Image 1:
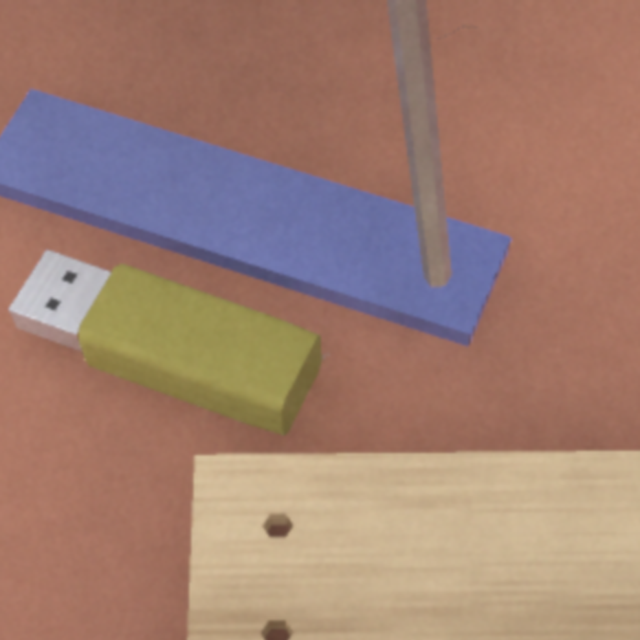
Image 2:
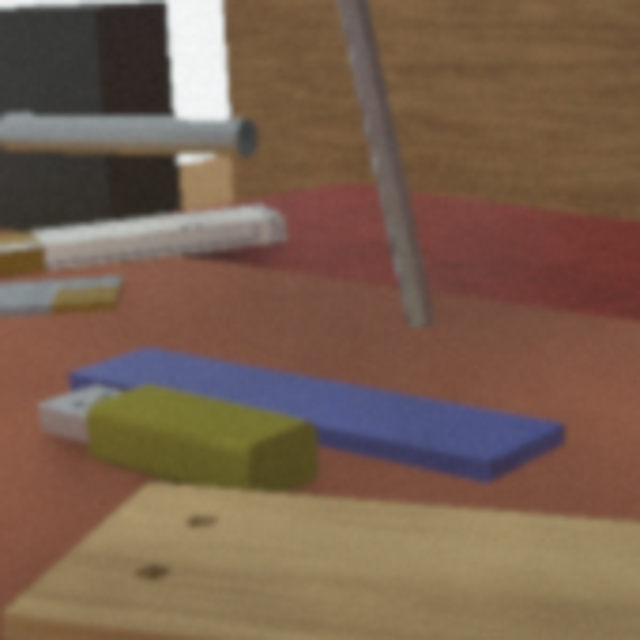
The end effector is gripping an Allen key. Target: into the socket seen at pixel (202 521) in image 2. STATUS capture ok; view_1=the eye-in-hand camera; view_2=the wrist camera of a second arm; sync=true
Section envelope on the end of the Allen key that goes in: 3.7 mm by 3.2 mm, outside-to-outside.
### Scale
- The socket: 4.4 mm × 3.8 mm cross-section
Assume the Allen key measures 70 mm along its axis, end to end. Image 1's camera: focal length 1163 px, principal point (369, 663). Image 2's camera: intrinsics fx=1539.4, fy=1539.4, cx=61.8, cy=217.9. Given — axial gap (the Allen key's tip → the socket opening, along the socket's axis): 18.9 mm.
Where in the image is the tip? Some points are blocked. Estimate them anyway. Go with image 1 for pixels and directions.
(437, 277)

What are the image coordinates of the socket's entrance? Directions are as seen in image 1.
(278, 525)

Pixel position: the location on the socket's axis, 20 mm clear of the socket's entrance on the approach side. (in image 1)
(268, 448)

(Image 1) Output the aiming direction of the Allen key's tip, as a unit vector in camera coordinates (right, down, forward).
[0.12, 0.26, 0.96]

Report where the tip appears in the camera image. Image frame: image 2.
(422, 324)

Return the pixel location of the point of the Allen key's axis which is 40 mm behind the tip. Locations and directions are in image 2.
(357, 23)

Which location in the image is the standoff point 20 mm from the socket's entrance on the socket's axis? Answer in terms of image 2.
(190, 363)

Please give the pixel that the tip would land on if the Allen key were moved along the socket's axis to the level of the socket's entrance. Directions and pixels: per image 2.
(428, 463)

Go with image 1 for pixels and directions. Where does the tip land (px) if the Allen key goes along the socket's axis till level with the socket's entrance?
(428, 363)

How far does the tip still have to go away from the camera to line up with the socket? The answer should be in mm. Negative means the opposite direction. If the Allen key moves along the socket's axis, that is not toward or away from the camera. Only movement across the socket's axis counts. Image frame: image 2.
-18.7

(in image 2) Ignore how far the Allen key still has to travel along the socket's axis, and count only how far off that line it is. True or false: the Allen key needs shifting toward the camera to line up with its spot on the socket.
True

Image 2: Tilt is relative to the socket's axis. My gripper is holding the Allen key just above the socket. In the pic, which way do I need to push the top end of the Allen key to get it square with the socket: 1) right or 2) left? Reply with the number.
1

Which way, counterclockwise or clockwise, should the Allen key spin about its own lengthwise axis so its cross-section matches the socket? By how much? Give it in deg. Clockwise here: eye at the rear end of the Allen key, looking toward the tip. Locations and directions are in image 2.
0°

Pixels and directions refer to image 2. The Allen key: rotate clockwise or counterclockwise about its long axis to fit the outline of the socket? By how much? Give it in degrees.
0°

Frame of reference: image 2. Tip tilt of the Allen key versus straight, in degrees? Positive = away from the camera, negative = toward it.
+3°

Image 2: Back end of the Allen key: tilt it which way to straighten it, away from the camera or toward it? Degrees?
Away from the camera, 3°

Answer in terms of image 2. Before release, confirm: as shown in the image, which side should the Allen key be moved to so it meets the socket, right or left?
Left

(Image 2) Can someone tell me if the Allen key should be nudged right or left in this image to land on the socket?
It should be nudged left.
